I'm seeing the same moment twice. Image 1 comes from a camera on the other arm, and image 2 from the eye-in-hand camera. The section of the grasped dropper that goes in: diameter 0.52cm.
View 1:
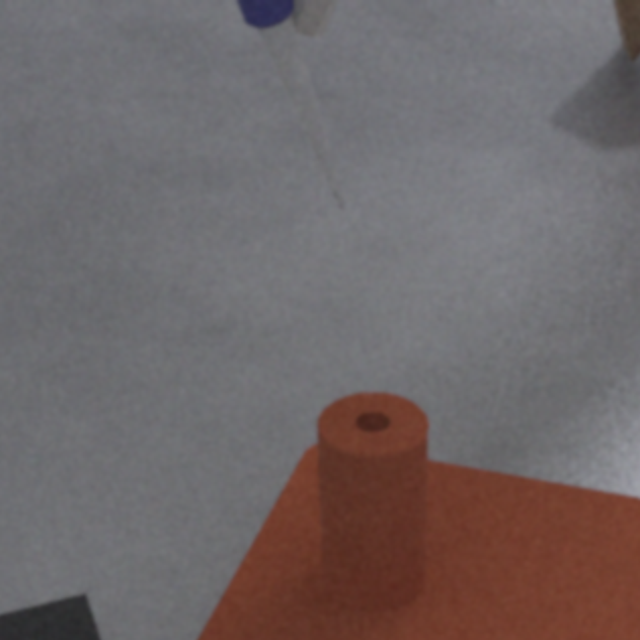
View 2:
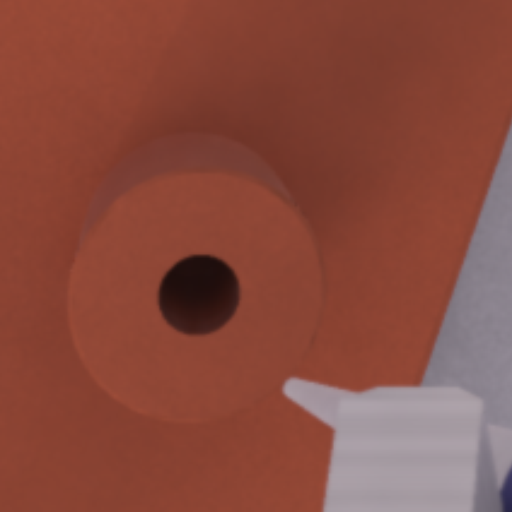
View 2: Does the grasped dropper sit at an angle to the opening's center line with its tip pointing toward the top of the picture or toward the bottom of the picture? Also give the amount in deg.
down, 1°
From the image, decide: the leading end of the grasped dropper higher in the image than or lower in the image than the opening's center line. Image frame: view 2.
higher
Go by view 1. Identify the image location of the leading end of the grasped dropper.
(344, 208)
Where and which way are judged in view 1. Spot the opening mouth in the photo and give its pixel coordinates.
(372, 422)
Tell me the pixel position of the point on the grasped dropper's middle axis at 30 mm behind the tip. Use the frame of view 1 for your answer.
(274, 25)
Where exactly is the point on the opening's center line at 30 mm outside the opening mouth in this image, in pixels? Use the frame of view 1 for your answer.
(371, 267)
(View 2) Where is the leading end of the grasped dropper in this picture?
(292, 387)
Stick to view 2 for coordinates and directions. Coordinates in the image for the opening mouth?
(199, 295)
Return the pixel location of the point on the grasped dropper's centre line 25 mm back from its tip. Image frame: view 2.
(499, 479)
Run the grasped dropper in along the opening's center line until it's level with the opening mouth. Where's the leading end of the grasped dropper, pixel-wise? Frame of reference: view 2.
(254, 279)
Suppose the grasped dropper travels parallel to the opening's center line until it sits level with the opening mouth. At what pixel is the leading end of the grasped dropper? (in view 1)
(349, 426)
